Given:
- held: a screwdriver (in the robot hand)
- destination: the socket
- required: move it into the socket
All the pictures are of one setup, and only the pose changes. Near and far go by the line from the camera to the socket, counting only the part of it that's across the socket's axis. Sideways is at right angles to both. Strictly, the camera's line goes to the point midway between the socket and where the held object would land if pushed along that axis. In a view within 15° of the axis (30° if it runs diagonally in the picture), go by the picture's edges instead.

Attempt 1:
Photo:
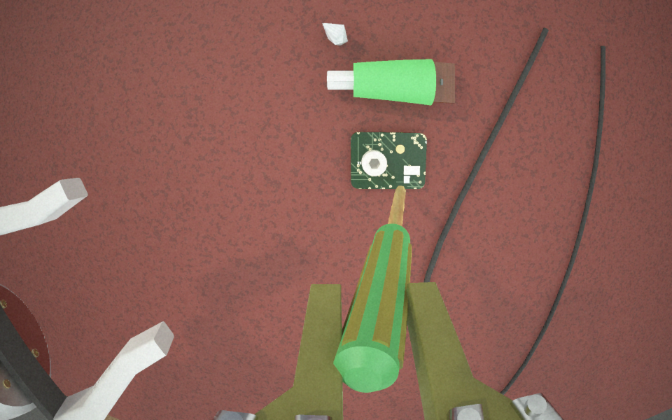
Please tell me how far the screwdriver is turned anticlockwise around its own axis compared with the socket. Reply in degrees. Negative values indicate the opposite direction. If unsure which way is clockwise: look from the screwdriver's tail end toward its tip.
0
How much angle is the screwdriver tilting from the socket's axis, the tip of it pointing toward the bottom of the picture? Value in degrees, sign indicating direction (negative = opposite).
-3

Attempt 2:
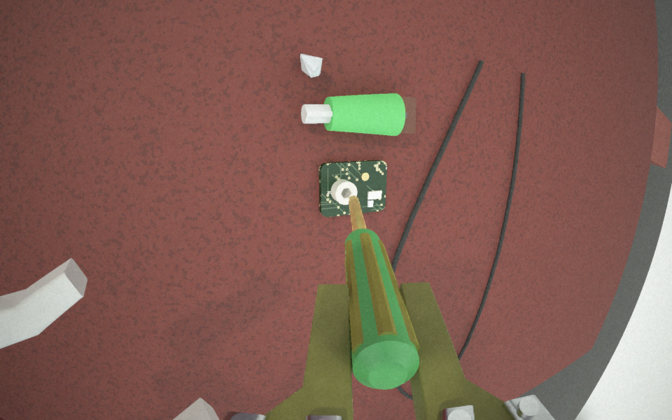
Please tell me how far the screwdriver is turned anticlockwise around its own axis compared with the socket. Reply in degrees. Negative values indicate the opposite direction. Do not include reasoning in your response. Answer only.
22
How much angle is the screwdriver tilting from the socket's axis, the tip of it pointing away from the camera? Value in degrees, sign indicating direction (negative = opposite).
19

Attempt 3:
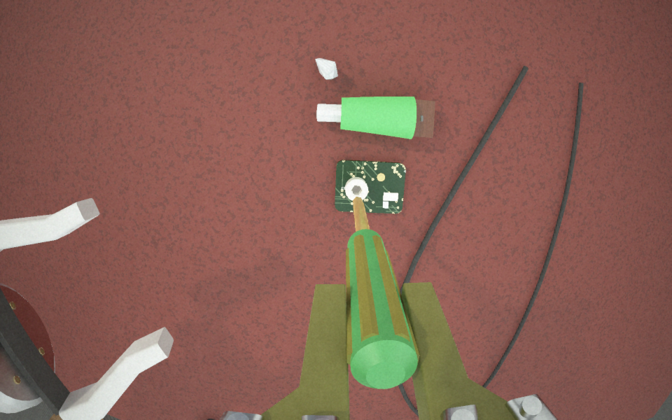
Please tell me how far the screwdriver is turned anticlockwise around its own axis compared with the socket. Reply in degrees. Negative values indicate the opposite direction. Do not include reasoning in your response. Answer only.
-7
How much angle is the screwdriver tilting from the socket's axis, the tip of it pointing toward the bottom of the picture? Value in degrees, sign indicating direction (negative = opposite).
0

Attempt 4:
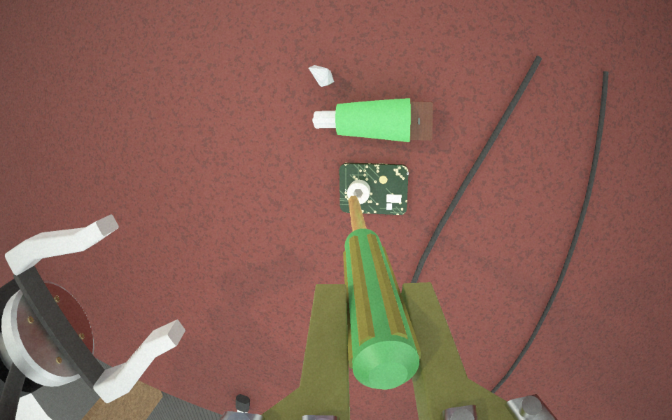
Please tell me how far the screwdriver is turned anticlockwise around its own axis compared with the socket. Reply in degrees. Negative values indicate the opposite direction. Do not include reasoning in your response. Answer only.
-1
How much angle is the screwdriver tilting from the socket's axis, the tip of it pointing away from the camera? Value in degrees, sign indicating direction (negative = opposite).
8

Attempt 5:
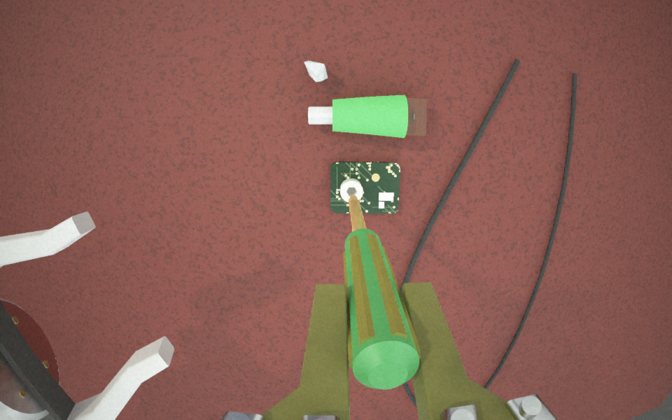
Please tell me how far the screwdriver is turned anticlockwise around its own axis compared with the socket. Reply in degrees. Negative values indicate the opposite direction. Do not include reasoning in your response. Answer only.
0
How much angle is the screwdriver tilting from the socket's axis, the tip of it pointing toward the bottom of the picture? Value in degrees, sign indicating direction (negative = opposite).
0

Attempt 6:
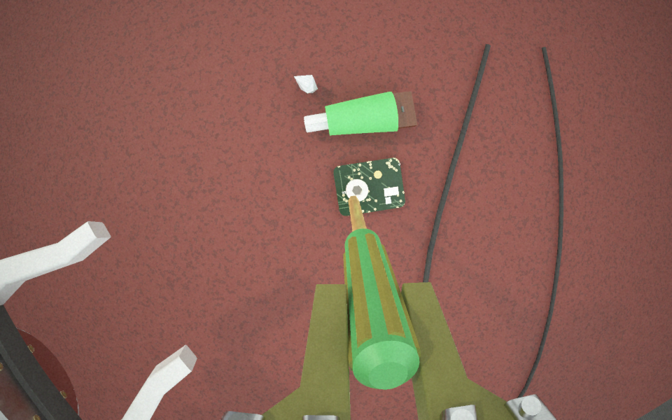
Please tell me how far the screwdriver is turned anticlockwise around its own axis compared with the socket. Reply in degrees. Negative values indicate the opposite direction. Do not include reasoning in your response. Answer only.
-4
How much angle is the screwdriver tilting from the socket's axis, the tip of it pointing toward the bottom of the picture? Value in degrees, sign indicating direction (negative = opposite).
-9
